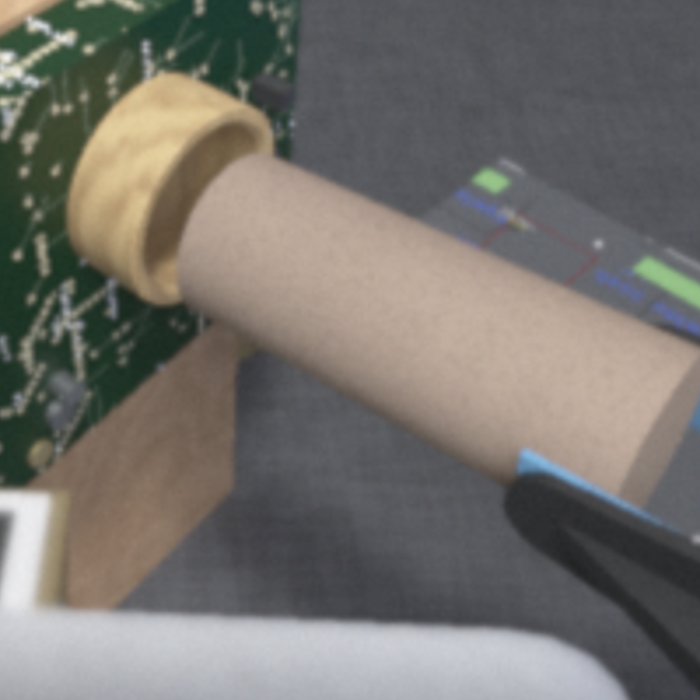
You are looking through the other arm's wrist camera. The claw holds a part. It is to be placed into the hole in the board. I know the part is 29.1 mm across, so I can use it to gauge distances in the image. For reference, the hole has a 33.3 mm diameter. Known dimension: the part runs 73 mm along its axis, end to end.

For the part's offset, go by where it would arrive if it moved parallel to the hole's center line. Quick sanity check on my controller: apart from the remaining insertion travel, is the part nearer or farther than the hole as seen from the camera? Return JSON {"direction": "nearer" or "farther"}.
{"direction": "nearer"}
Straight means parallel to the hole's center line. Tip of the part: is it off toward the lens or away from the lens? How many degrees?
Away from the lens, 3°
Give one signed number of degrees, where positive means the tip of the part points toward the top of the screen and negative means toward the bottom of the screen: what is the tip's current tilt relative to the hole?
-2
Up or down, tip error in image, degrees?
Down 2°
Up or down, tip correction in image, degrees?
Up 2°
